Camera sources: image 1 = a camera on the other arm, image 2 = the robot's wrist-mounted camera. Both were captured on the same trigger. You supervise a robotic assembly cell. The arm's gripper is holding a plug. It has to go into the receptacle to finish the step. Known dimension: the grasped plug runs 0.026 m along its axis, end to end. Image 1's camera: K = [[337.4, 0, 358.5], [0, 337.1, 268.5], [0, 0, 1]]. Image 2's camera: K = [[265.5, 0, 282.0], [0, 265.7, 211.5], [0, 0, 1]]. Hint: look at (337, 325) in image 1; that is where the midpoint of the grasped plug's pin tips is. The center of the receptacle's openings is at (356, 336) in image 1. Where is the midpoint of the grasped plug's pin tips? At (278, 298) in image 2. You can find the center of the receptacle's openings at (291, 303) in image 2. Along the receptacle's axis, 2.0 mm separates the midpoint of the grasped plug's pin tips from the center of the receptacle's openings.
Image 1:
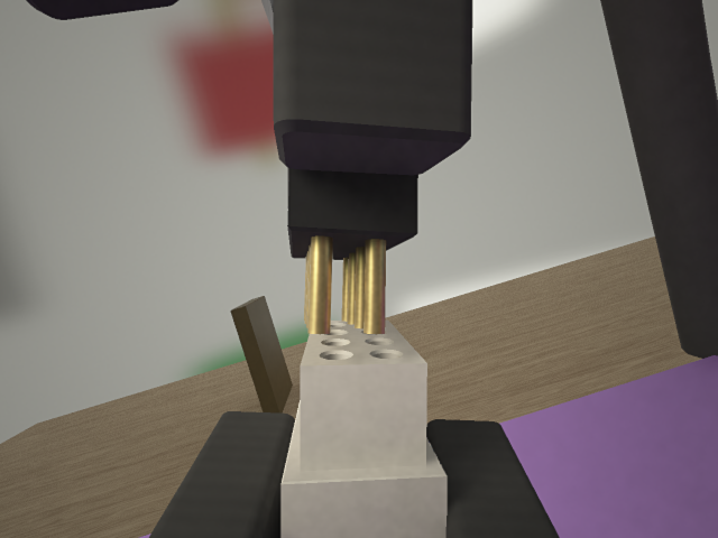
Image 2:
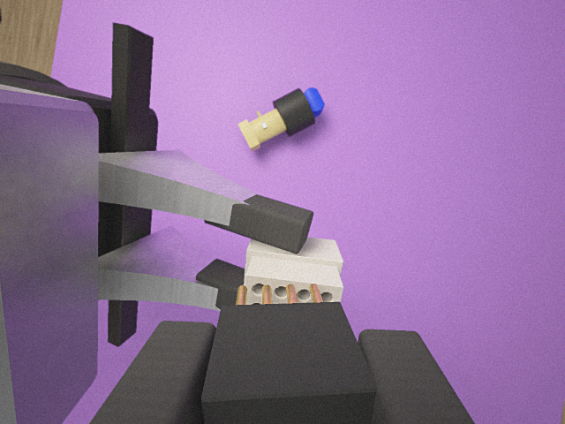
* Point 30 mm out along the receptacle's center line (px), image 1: (357, 89)
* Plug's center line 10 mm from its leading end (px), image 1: (339, 238)
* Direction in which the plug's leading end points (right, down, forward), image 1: [-0.02, 1.00, -0.08]
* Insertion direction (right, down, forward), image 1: [0.00, 1.00, 0.03]
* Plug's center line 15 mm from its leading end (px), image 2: (283, 355)
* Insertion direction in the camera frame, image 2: [0.04, -0.29, 0.96]
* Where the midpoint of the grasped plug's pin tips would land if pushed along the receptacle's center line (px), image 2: (278, 293)
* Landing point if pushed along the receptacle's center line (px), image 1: (337, 343)

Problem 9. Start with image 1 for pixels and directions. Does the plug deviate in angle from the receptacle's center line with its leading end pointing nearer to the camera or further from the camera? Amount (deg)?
6.6 degrees nearer

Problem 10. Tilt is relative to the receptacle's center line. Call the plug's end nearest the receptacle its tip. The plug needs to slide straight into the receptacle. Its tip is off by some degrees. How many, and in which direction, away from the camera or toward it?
6.6 degrees, toward the camera.

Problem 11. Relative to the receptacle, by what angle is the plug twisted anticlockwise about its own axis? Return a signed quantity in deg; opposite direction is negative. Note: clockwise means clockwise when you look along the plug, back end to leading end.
5.9

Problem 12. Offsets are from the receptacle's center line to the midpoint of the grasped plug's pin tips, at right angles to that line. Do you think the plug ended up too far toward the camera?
Yes

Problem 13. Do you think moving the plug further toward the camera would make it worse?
Yes

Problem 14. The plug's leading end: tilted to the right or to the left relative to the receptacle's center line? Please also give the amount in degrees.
1.2 degrees left

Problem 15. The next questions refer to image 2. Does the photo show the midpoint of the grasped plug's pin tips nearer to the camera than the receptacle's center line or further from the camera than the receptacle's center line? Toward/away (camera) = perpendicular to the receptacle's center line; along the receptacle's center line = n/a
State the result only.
Nearer

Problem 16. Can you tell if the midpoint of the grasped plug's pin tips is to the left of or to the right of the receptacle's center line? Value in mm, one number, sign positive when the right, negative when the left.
-2.9

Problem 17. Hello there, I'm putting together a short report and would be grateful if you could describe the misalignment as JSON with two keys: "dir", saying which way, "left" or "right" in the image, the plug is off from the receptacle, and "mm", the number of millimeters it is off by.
{"dir": "left", "mm": 2.9}
